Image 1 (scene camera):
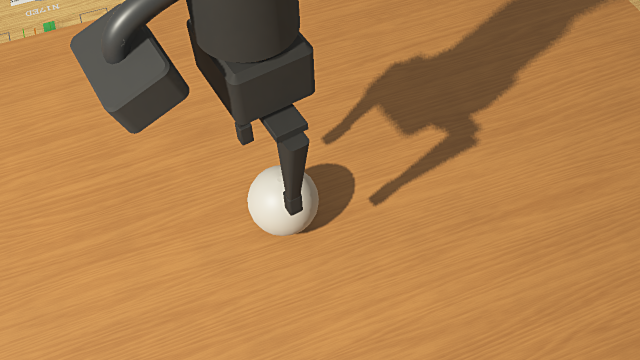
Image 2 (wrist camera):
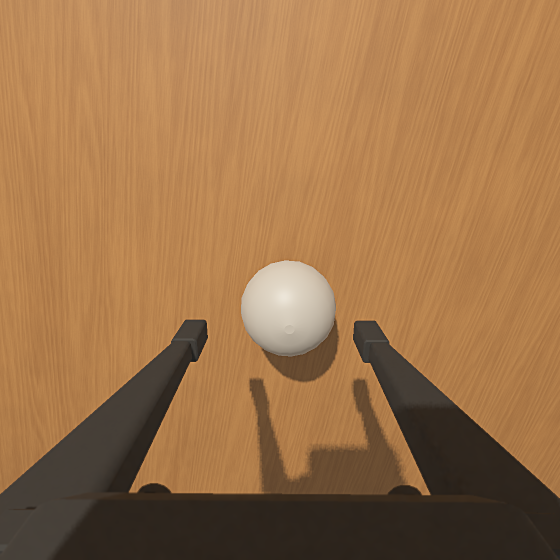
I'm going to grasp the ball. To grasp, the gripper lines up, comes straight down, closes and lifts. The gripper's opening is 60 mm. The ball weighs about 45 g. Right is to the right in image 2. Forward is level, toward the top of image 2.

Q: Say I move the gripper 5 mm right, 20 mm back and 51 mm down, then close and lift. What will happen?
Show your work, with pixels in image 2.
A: Open fingertips: [237, 320] and [339, 321]
Their height above the table: 21 mm
Way in: clear.
The fingers overlap it by 30 mm from their tips.
Width at the pads: 50 mm
Once gripped, the pads press on it about 20° from head-on.
Weight: about 45 g
Center of mass: [288, 307], 11 mm horizontally from the middle of where it's gripped
The pads can hold that.
Answer: It's held firmly, and lifts cleanly.
